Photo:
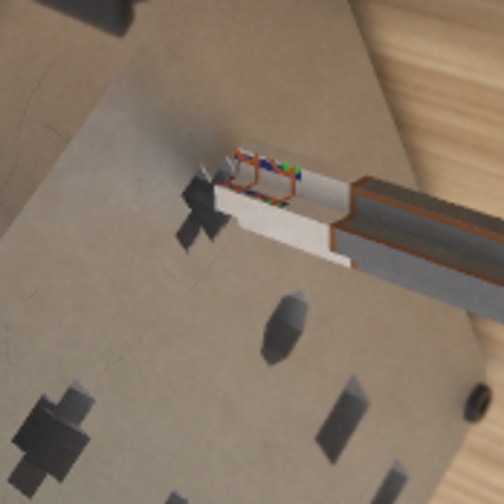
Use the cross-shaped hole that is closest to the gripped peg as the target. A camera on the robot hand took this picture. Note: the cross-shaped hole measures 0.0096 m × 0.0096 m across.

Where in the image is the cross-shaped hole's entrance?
(207, 205)
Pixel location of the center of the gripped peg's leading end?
(245, 182)
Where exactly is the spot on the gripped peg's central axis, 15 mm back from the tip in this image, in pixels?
(361, 222)
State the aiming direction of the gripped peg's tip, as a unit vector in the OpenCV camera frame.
[-0.75, -0.28, 0.60]
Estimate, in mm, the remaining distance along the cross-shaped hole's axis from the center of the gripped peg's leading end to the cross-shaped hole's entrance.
2 mm
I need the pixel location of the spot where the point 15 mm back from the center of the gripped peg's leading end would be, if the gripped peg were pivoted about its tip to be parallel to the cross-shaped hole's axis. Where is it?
(370, 233)
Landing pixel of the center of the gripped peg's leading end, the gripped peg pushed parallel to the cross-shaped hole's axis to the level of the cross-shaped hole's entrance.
(227, 175)
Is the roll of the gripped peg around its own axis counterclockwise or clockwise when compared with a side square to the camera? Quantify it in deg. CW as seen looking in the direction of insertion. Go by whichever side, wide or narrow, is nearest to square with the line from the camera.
33° counterclockwise
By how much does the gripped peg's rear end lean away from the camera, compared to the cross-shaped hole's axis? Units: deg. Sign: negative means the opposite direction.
-9
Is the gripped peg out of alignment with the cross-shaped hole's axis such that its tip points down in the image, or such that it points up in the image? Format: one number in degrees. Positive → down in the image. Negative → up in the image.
2
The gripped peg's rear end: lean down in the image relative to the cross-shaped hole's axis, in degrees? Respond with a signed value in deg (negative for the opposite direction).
-2
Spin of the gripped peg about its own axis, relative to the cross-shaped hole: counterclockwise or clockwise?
Clockwise
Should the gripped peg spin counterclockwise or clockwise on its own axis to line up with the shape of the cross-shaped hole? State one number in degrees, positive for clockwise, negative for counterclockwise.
-34
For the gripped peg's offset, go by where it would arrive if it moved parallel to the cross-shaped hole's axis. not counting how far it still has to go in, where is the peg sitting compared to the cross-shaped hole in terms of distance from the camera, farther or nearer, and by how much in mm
farther, 1 mm
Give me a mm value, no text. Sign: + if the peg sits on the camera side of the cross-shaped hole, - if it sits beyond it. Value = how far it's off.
-1
